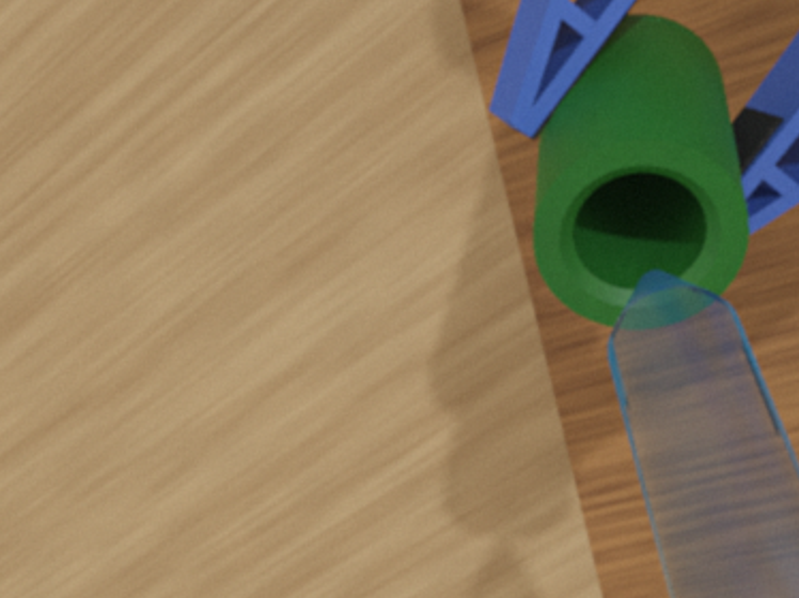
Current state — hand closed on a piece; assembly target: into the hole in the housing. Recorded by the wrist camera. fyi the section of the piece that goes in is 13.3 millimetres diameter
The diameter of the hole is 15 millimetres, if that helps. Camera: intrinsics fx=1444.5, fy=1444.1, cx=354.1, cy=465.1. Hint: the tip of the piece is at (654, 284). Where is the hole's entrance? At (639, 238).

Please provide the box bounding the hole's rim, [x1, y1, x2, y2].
[573, 178, 707, 296]

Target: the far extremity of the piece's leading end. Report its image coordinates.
(655, 297)

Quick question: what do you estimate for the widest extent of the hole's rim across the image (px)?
135 px

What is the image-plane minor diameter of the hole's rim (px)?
117 px

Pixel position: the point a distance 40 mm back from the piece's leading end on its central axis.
(735, 527)

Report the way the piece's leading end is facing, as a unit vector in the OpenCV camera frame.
[0.00, -0.61, 0.80]

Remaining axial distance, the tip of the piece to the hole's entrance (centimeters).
1.35 cm

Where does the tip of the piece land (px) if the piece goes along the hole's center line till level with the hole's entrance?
(650, 224)

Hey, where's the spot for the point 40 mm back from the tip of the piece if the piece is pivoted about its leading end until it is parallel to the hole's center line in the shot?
(671, 525)

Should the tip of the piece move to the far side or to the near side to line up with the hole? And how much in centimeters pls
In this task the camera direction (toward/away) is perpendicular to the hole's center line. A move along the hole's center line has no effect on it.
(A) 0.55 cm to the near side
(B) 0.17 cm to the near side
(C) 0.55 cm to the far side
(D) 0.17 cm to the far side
D

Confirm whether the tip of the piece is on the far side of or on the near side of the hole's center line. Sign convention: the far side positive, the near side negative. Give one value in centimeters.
-0.17

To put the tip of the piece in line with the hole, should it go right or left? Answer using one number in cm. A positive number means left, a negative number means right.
+0.13

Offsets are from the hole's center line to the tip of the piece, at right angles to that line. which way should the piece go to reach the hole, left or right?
left

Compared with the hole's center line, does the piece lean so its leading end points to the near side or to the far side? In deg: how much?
near side, 1.3°

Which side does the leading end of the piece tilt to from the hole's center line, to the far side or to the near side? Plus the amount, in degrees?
near side, 1.3°

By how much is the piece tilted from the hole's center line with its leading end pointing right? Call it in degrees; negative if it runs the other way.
-7.5

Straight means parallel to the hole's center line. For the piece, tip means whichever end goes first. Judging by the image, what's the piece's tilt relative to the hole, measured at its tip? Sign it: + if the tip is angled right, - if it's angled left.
-7.5°
